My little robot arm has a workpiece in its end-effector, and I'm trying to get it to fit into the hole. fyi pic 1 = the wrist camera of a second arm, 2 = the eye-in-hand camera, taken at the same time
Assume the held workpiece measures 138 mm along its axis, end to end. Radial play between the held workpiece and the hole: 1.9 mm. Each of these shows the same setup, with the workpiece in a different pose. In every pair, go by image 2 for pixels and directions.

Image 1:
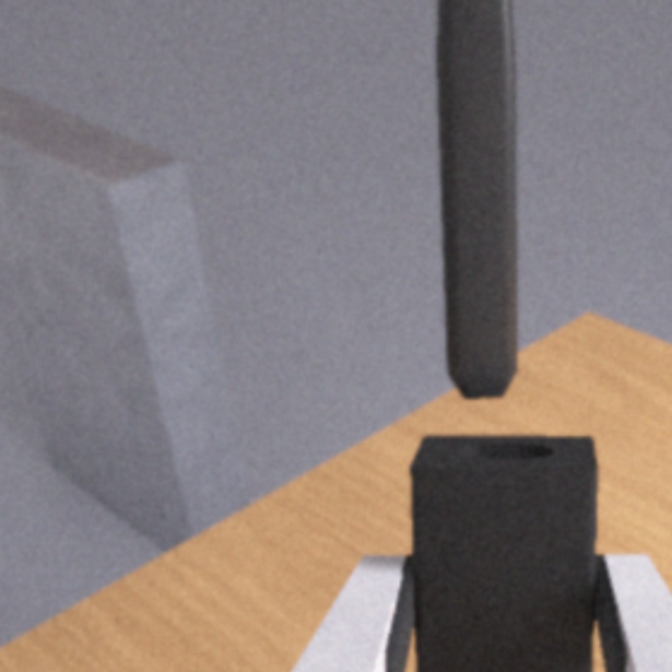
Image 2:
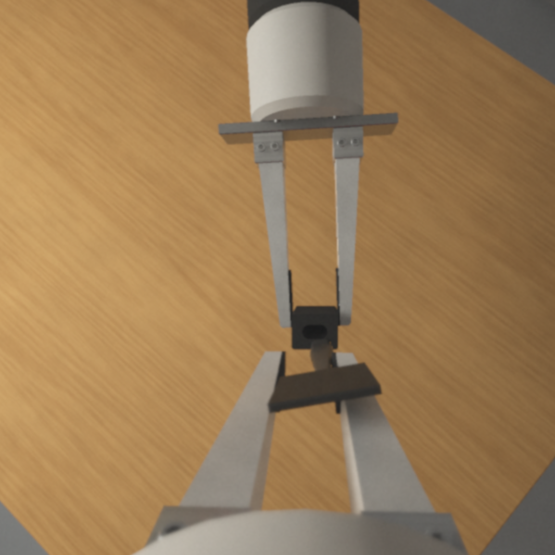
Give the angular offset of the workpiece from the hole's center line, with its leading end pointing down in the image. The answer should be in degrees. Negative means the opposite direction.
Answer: 6

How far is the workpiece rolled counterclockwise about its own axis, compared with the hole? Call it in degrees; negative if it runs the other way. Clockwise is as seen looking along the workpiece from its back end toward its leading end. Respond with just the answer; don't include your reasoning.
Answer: 10

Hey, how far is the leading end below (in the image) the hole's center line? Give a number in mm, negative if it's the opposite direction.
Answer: 5.0
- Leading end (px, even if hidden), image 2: (321, 342)
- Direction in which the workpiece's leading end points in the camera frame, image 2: [0.04, -0.07, 1.00]

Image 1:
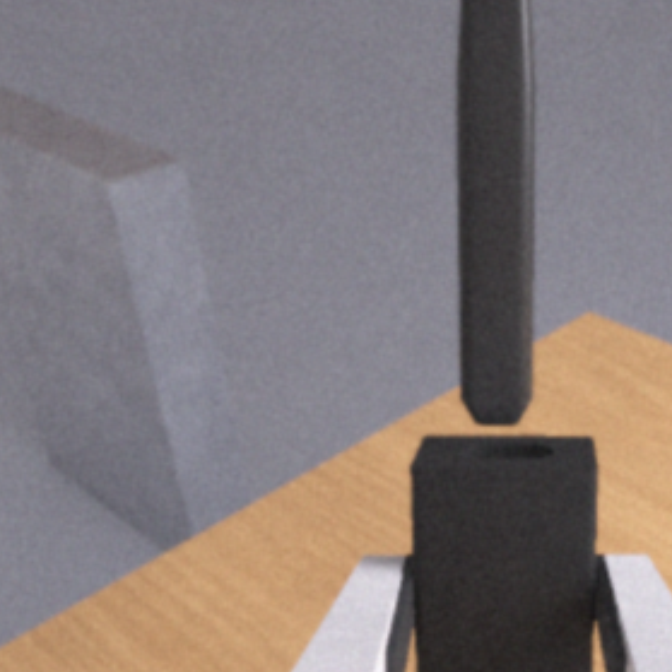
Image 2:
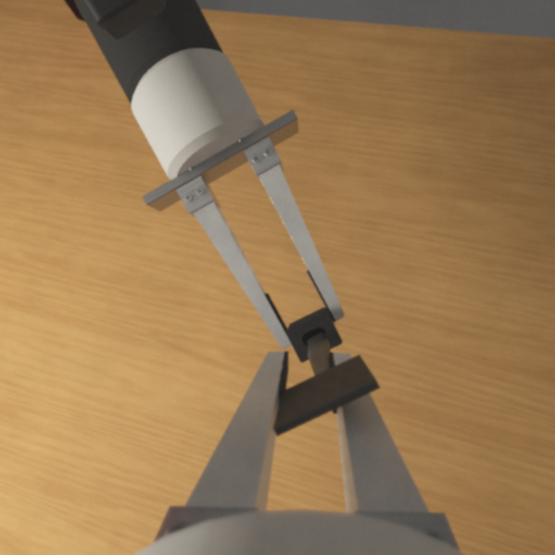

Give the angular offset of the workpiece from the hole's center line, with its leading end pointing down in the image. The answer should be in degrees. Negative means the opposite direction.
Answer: 0

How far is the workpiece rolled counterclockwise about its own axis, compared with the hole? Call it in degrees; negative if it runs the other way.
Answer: 0

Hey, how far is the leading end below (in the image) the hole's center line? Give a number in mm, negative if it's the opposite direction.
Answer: 0.2
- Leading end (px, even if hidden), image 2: (317, 338)
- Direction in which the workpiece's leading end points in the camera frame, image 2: [0.02, -0.11, 0.99]

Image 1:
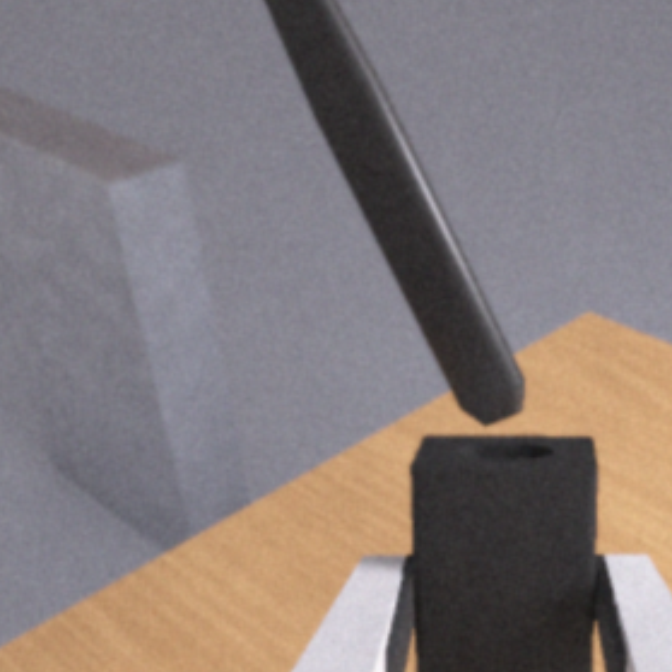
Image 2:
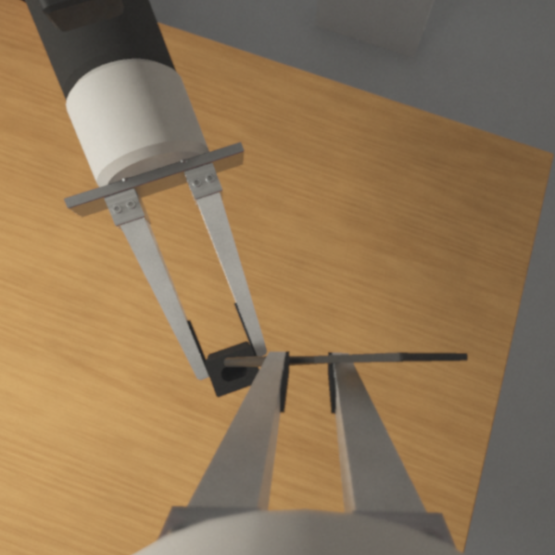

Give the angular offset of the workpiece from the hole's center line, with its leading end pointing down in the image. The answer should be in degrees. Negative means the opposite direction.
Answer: 7

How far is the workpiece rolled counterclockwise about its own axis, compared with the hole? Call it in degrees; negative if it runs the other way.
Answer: -21

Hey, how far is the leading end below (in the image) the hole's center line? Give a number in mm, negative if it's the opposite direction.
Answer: -6.5
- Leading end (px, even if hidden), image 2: (230, 362)
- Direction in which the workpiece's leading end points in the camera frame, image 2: [-0.56, 0.08, 0.82]

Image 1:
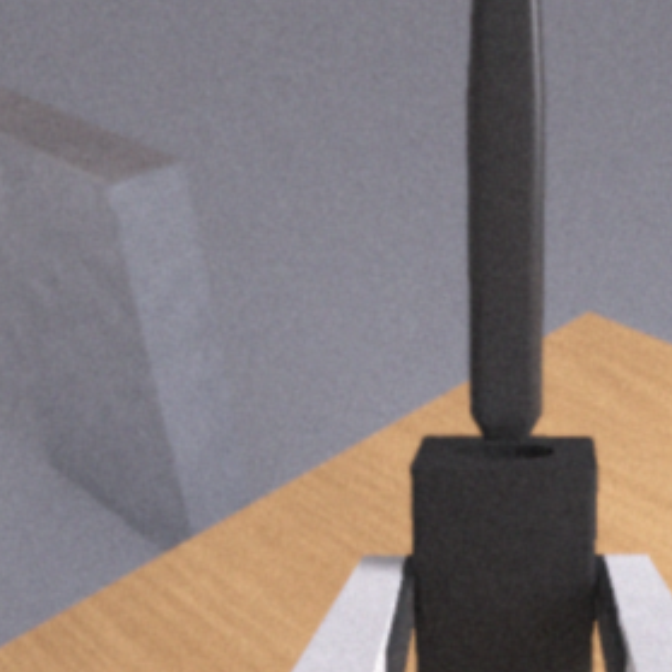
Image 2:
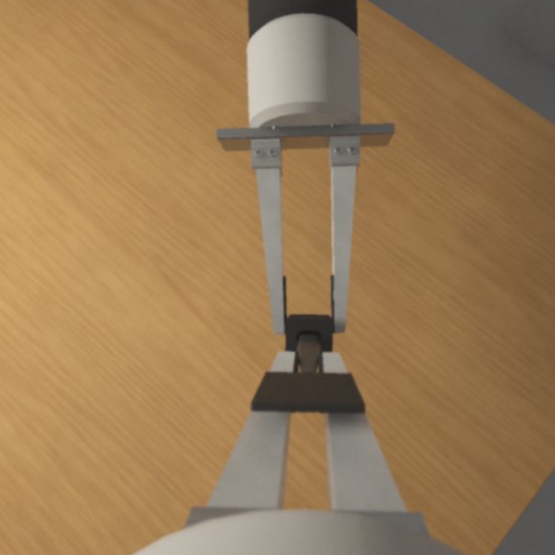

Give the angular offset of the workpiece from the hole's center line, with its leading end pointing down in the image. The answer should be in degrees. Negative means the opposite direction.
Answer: 0

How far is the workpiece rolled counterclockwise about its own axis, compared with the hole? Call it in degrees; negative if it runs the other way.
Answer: 0

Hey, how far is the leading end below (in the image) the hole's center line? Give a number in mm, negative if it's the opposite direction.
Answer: 0.0
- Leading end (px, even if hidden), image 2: (309, 338)
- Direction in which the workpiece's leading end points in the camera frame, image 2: [0.02, -0.11, 0.99]
